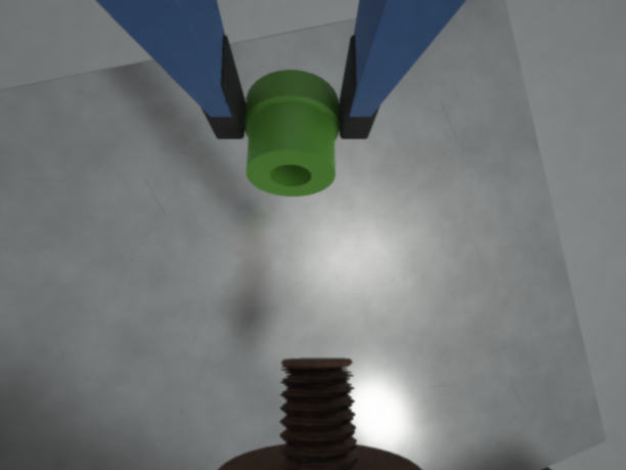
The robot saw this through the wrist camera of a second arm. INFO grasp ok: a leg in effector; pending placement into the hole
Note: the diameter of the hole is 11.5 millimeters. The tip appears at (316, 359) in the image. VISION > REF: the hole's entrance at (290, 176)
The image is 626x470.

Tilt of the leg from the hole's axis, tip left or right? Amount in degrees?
left, 1 deg
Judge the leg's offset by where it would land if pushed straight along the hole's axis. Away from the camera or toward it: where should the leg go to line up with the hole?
Away from it
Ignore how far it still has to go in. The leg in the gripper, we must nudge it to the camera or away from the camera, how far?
Away from the camera, 34 mm.
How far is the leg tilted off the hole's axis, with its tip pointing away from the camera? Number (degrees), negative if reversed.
-3
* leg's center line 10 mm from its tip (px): (318, 441)
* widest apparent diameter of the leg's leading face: 71 px
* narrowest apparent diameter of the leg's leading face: 3 px
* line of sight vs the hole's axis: 60 deg
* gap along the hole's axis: 48 mm
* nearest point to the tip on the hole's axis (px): (286, 359)
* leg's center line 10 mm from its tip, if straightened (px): (316, 442)
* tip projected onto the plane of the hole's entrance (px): (315, 80)
